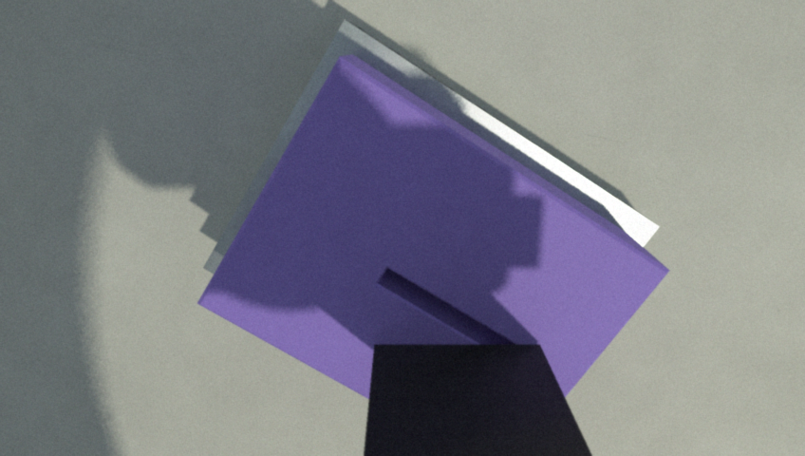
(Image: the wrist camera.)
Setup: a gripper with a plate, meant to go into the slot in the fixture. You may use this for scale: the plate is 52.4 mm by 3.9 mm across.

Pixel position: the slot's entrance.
(455, 320)

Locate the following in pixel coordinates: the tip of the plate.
(456, 349)

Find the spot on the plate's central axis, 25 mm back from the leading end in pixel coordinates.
(464, 392)

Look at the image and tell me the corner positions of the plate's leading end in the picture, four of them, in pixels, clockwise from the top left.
(374, 344), (539, 344), (539, 355), (374, 355)

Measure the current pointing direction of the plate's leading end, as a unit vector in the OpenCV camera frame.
[0.00, -0.28, 0.96]

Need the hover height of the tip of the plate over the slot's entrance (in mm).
1.9

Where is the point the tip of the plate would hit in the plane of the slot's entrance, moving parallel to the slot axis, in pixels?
(456, 346)

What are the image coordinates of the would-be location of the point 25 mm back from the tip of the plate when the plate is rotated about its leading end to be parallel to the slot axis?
(463, 393)

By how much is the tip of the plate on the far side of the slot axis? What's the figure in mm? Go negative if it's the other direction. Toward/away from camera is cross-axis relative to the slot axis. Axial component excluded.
9.3

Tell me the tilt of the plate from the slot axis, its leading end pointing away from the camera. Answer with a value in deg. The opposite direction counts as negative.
0

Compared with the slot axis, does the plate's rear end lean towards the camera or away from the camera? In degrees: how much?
0°

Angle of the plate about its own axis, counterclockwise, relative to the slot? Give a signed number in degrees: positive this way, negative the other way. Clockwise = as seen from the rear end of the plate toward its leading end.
32

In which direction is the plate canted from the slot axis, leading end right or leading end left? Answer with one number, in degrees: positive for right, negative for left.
-1

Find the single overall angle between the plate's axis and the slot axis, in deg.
1
